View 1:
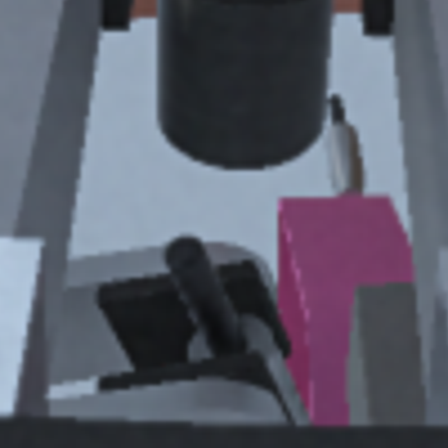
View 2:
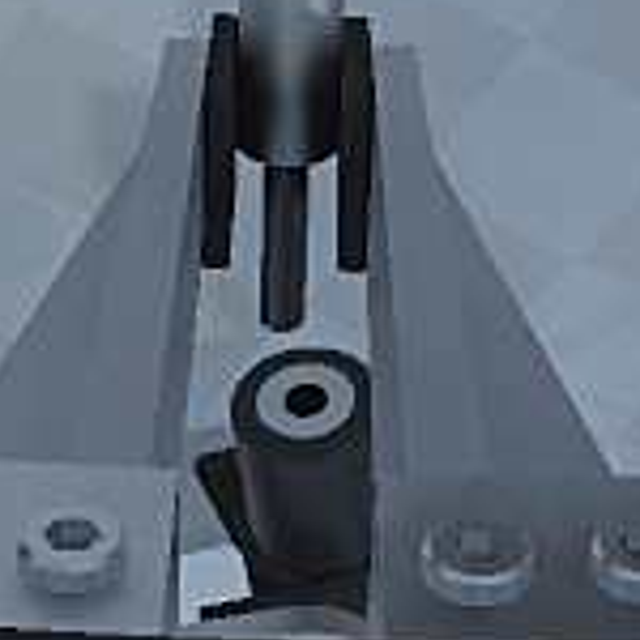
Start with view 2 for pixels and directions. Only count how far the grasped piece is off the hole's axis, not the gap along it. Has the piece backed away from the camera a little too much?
No
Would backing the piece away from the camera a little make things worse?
No
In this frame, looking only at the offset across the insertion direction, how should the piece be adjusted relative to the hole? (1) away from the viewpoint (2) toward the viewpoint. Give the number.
1
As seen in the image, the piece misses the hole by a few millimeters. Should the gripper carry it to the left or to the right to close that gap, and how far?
To the right, 1.1 mm
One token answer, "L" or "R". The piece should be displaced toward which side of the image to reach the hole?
R
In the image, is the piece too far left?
Yes
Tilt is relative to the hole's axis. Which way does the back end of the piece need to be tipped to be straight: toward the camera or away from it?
The back end needs to be tipped toward the camera.
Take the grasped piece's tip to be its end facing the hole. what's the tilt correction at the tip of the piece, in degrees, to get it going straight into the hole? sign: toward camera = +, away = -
-15°
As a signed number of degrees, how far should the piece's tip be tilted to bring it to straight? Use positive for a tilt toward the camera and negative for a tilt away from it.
-15°
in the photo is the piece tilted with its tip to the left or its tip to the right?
left
